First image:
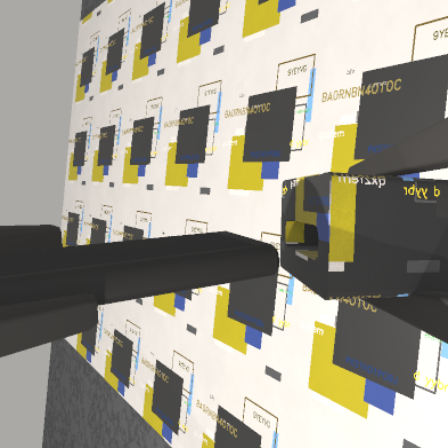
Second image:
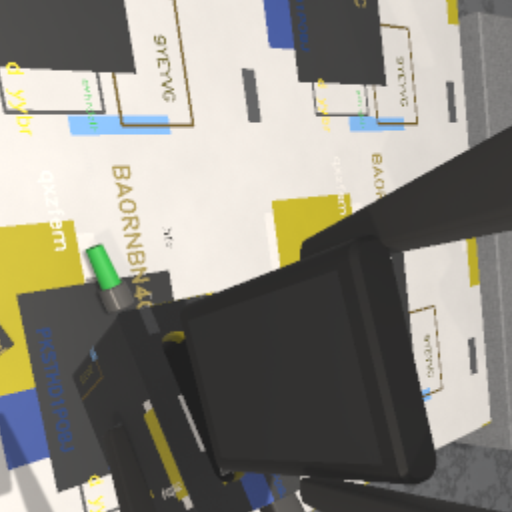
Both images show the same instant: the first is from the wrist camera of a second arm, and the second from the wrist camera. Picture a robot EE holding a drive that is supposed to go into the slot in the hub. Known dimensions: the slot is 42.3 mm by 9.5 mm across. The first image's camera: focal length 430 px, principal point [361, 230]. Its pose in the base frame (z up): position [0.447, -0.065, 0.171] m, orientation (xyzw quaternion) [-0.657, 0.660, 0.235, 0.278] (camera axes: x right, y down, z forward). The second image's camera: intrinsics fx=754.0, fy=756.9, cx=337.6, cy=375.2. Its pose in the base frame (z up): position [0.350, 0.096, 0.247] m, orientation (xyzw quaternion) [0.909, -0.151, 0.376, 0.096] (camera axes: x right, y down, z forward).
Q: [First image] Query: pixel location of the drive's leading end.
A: [250, 250]
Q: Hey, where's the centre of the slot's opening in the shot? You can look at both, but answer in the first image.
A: [299, 237]
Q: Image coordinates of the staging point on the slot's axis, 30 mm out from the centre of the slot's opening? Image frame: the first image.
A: [195, 236]
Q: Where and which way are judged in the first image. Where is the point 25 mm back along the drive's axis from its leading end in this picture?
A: [160, 262]
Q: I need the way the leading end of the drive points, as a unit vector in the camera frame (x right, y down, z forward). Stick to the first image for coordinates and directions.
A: [0.80, -0.10, 0.59]
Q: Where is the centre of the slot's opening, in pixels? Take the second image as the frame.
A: [204, 405]
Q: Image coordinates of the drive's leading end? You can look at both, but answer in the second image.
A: [212, 386]
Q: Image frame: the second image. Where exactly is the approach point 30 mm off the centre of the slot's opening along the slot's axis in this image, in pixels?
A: [256, 364]
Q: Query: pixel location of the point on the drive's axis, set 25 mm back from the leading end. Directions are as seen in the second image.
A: [260, 379]
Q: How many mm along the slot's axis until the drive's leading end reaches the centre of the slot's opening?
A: 14.7 mm
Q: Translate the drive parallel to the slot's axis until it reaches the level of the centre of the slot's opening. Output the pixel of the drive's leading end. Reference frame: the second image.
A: [188, 405]
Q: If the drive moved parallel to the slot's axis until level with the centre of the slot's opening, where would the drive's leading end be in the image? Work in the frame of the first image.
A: [298, 250]
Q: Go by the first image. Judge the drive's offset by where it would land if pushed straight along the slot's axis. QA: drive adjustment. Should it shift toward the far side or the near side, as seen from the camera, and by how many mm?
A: Near side, 1.5 mm
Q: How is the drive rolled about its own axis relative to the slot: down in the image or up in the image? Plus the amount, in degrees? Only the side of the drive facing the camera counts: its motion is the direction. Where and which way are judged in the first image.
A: 2° down
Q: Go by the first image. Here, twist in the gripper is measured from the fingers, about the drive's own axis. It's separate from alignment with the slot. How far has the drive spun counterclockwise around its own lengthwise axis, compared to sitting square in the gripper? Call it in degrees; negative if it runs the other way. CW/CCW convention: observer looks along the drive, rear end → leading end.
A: 13
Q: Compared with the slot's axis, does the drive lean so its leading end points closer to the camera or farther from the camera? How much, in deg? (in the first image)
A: 14° farther
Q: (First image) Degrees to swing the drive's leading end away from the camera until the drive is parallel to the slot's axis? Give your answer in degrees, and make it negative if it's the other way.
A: -14
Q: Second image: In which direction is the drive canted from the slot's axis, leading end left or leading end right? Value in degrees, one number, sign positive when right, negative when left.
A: -3
